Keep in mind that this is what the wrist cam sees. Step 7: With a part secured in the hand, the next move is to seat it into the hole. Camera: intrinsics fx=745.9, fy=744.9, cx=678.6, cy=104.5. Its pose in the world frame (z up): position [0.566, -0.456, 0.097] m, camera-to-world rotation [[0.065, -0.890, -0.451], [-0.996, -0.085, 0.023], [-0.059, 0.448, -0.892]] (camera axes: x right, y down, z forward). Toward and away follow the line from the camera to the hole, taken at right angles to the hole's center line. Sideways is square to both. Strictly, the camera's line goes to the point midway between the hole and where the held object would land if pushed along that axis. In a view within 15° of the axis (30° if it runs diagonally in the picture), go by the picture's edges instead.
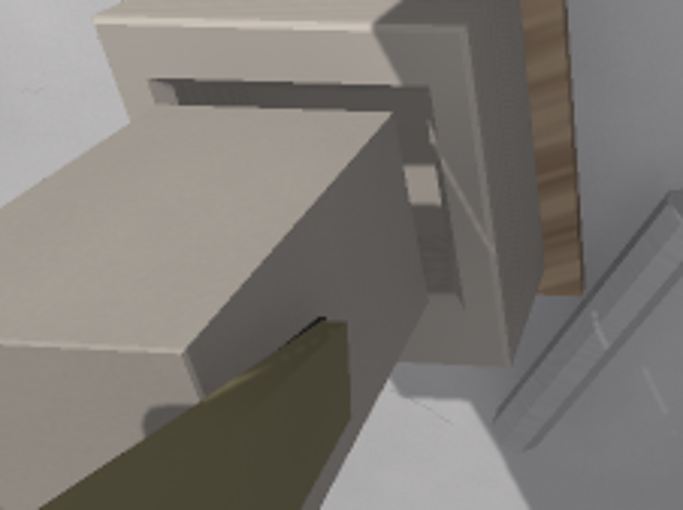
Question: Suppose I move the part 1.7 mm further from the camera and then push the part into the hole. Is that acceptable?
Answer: Yes. It's already straight, so go ahead.
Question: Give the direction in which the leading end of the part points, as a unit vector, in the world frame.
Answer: [0.00, 0.00, -1.00]
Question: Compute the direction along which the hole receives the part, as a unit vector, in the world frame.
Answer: [0.00, 0.00, -1.00]
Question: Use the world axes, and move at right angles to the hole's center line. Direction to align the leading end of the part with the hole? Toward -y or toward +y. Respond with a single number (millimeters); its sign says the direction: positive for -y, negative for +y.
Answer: -0.1
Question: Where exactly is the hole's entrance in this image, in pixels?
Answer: [317, 203]
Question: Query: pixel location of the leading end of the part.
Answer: [302, 207]
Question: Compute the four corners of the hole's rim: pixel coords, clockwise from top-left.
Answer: [163, 90], [418, 98], [452, 302], [231, 292]
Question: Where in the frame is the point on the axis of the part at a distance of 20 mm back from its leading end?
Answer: [223, 296]
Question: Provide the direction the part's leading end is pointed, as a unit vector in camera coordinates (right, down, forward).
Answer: [0.06, -0.45, 0.89]
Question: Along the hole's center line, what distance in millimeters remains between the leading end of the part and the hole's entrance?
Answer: 4.2 mm
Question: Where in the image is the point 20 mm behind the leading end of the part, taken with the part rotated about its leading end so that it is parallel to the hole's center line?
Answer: [223, 295]
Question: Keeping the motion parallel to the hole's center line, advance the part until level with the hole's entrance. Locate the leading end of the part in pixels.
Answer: [316, 192]
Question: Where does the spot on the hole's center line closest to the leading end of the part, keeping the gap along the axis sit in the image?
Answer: [303, 218]
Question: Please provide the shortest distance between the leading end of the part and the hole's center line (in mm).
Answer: 2.1
